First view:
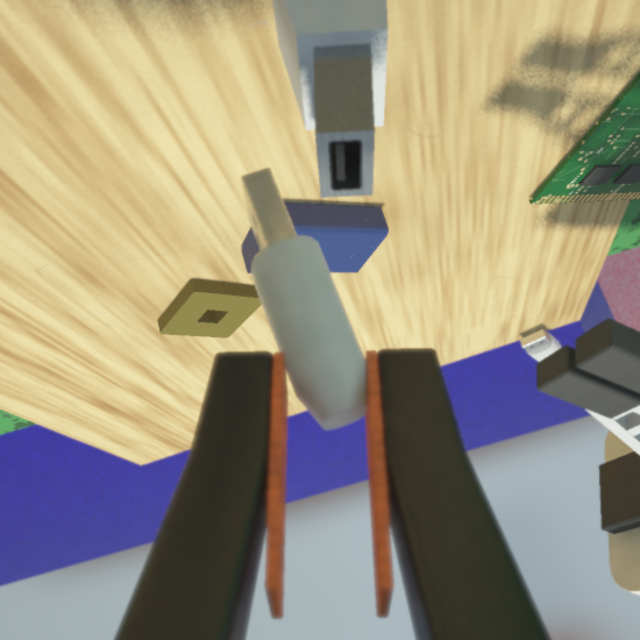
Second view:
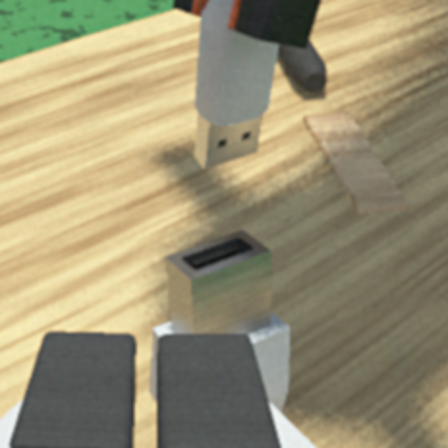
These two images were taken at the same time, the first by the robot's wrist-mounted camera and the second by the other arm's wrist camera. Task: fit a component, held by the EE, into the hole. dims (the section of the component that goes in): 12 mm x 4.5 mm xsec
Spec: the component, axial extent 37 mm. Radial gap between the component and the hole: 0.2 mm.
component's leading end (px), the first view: (258, 194)
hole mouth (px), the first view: (345, 166)
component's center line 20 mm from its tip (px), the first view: (303, 309)
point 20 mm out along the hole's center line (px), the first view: (349, 272)
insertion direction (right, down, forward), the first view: [-0.01, -0.96, 0.29]
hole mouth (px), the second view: (218, 253)
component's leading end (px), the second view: (225, 154)
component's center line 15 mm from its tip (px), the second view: (233, 93)
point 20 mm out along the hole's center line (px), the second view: (213, 153)
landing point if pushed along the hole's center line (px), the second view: (228, 209)
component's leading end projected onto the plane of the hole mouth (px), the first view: (259, 127)
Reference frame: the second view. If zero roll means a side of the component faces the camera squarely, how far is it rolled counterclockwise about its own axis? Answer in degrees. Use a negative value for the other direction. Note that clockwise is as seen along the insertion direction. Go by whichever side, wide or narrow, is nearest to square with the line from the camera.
34
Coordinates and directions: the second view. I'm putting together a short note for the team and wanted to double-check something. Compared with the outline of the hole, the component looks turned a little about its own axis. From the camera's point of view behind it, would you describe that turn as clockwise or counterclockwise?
Clockwise
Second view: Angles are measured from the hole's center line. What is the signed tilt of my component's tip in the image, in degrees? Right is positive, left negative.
-7°
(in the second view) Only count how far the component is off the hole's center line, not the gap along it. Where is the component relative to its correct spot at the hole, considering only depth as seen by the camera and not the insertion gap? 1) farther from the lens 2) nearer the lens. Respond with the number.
1
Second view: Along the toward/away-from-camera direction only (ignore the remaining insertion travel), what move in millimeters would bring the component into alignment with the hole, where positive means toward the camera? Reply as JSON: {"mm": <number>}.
{"mm": 16.8}
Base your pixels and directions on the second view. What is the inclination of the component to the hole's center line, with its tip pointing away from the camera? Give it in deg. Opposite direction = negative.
18
